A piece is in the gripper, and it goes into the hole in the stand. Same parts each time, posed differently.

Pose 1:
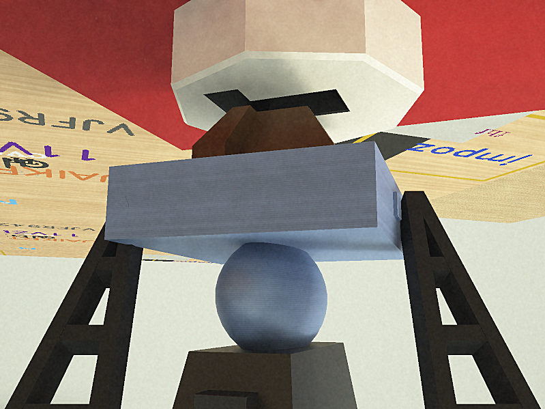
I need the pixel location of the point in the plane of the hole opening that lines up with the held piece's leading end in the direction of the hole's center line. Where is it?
[278, 93]

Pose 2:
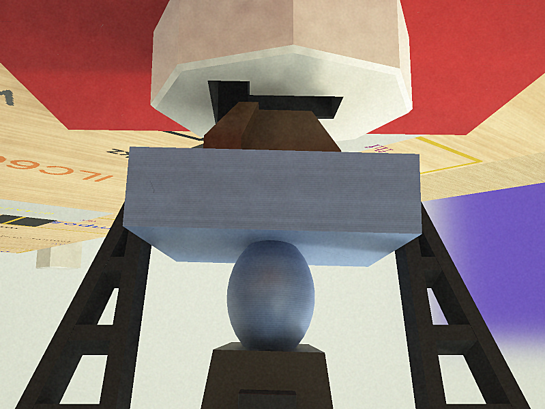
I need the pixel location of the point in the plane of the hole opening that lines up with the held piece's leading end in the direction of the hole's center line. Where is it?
[275, 103]

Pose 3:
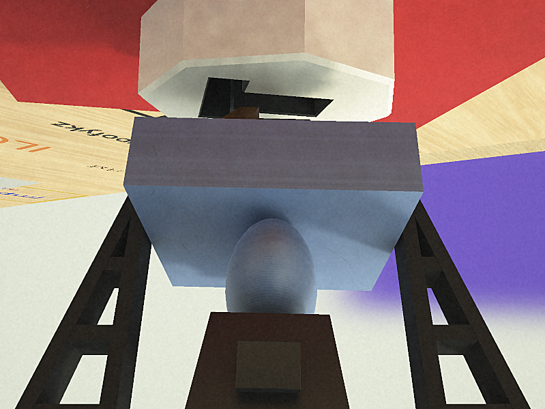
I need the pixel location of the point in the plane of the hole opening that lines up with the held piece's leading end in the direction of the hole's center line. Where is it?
[275, 104]

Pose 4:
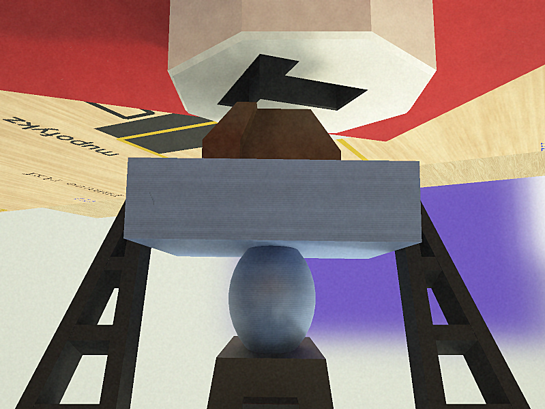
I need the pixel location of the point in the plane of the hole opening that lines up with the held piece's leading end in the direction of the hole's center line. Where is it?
[274, 88]

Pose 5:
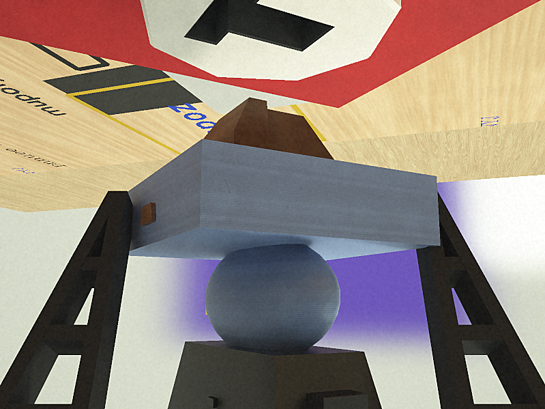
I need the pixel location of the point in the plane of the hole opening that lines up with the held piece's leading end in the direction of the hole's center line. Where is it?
[265, 25]
